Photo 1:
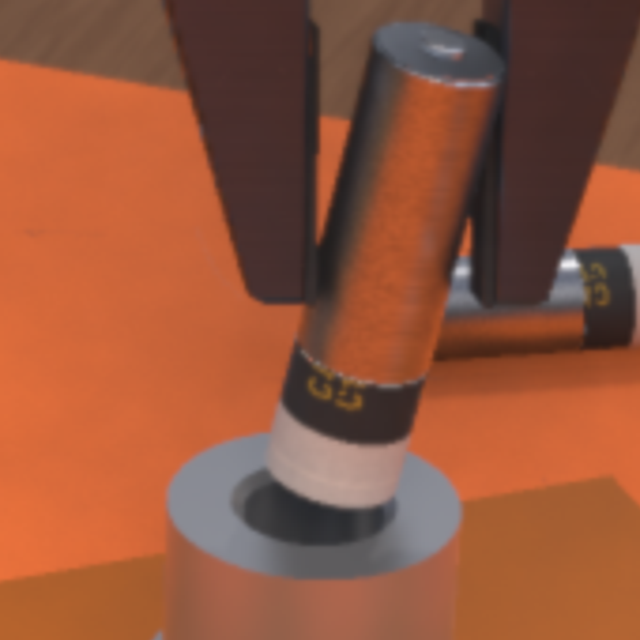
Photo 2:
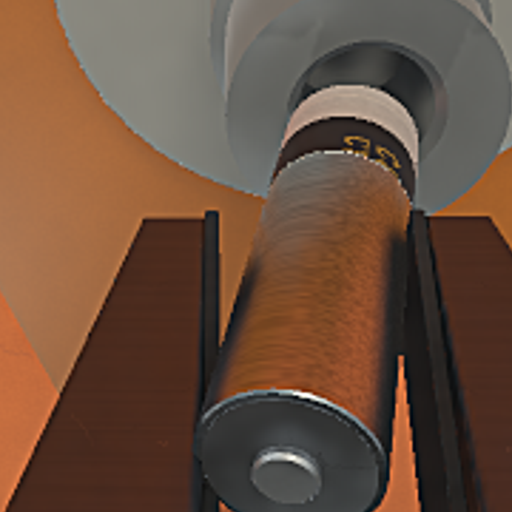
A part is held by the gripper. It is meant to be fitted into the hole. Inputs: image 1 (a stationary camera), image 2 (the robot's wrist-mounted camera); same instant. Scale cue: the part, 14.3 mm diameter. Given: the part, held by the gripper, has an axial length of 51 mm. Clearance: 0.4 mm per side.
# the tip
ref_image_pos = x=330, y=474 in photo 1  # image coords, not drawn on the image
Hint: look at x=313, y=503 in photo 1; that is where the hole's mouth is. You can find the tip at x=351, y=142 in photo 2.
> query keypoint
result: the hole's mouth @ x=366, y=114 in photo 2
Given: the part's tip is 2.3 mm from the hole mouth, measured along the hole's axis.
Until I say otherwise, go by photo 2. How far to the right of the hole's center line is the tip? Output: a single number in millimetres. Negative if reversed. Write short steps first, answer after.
Tip at x=351, y=142, hole at x=366, y=114
Gap along the axis ≈ 2.3 mm
Pushed straight in, it lands at x=349, y=132
Its miss has a component of 20.6 px to the left
Scale that way ≈ 9.25 px/mm
Offset = 20.6 / 9.25 = 2.2 mm
Final answer: -2.2
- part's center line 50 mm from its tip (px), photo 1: x=441, y=51
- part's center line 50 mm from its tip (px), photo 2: x=287, y=468
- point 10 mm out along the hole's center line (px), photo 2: x=377, y=159
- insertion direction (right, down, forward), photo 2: [0.09, -0.52, 0.85]
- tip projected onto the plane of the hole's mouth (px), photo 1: x=329, y=492

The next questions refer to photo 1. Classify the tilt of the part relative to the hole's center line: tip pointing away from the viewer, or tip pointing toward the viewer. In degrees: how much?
toward, 1 deg

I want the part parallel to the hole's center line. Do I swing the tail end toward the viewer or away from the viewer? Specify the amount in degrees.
toward, 1 deg

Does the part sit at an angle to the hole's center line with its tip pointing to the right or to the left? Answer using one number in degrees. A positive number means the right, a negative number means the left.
-11
